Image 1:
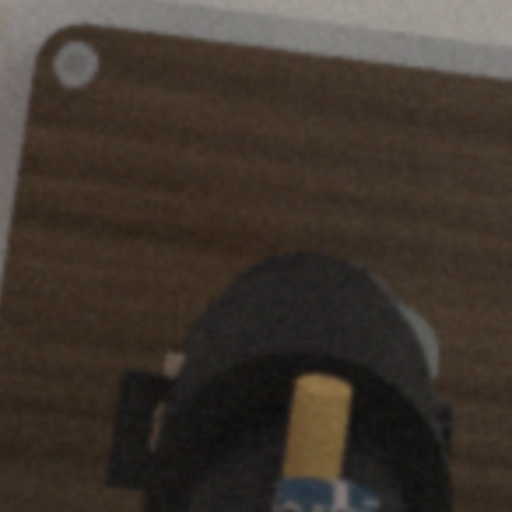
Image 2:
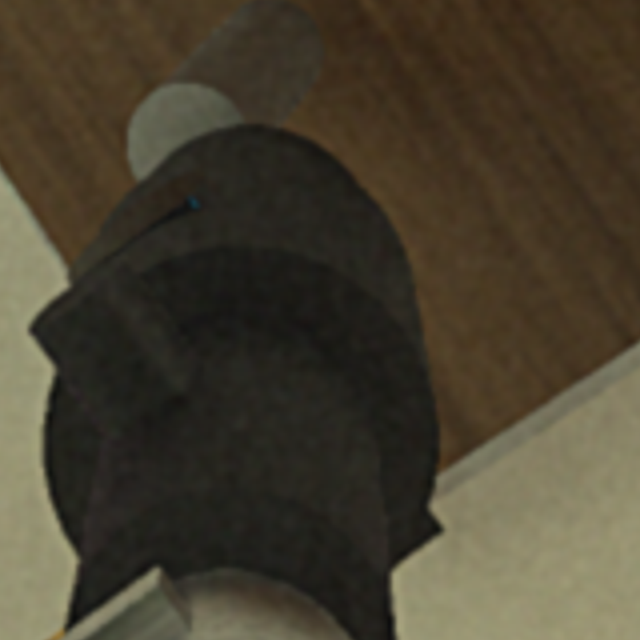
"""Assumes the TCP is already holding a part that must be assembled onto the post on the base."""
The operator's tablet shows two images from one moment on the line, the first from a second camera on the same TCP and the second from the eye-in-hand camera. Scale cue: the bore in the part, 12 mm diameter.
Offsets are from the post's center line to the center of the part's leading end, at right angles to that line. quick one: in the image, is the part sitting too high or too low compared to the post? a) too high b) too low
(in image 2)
b

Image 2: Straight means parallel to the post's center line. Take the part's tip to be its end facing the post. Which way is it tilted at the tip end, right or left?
left

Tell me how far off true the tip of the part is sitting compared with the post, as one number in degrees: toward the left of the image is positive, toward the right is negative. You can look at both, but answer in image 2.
10°

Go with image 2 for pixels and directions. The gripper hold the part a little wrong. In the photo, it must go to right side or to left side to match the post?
Left side

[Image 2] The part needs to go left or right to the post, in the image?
Left
